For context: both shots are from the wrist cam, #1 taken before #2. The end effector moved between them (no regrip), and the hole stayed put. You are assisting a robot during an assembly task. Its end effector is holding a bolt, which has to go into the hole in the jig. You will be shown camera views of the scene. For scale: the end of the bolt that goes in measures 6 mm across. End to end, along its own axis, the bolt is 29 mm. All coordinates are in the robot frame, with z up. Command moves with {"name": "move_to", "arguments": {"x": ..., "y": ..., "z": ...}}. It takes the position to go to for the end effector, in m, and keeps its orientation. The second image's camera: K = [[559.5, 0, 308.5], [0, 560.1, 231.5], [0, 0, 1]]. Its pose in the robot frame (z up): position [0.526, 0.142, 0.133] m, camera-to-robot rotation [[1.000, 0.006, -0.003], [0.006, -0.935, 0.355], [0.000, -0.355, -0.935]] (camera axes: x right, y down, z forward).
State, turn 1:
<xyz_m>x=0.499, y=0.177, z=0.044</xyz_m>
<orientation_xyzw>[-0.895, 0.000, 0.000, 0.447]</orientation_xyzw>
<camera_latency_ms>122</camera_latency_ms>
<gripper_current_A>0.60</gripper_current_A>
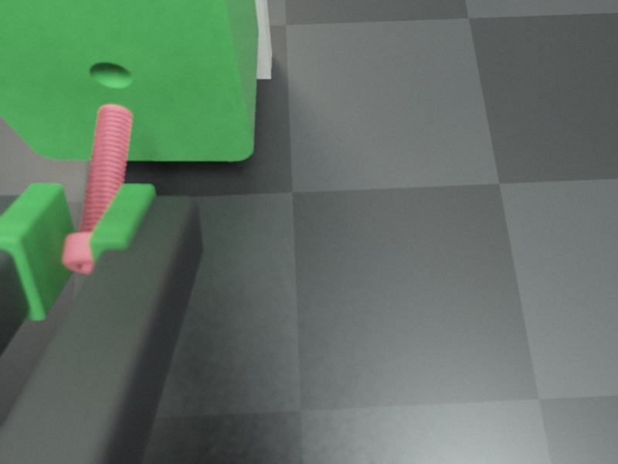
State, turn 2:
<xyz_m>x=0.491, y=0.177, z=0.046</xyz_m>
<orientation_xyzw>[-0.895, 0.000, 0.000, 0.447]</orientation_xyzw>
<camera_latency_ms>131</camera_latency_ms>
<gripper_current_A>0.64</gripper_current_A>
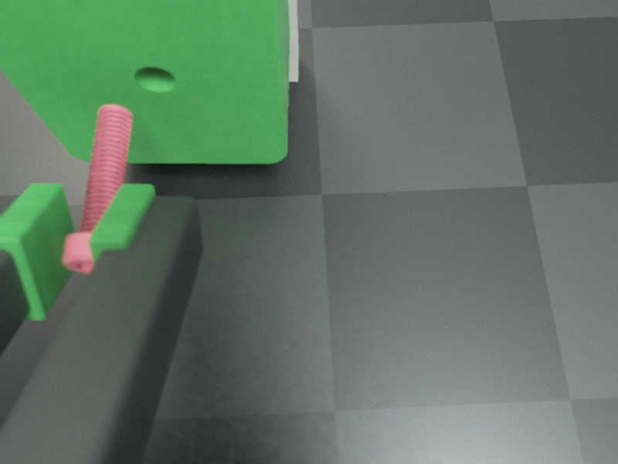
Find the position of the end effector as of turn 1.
x=0.499, y=0.177, z=0.044

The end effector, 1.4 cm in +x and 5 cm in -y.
{"name": "move_to", "arguments": {"x": 0.505, "y": 0.127, "z": 0.046}}

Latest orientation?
[-0.895, 0.000, 0.000, 0.447]
